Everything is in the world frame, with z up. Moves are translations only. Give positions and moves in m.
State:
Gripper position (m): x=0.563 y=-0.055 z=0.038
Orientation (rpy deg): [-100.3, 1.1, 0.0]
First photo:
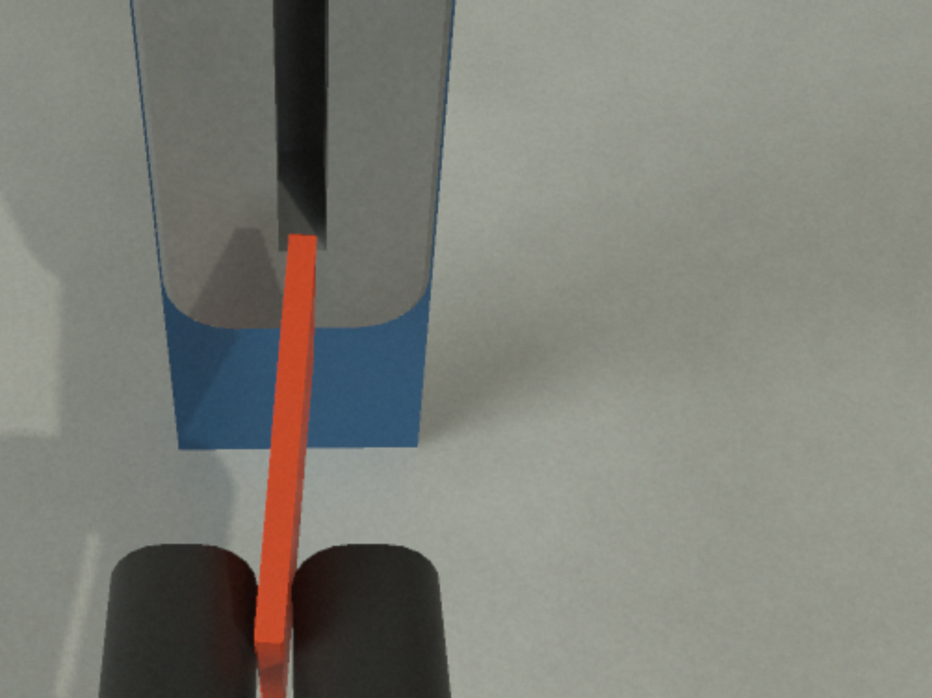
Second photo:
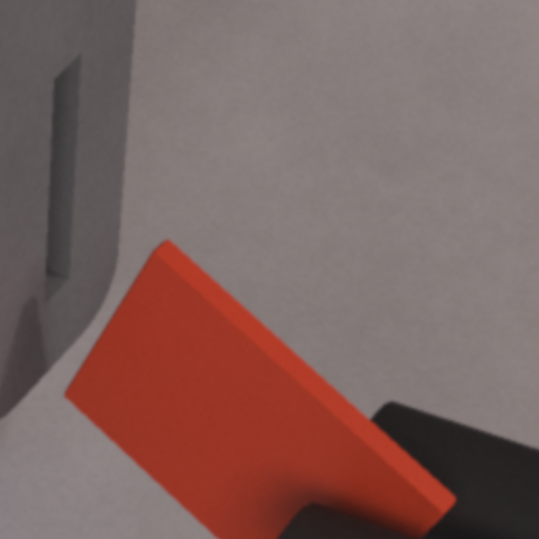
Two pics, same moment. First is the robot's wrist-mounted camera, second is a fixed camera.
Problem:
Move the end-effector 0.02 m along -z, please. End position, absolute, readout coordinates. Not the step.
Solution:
x=0.563 y=-0.055 z=0.018
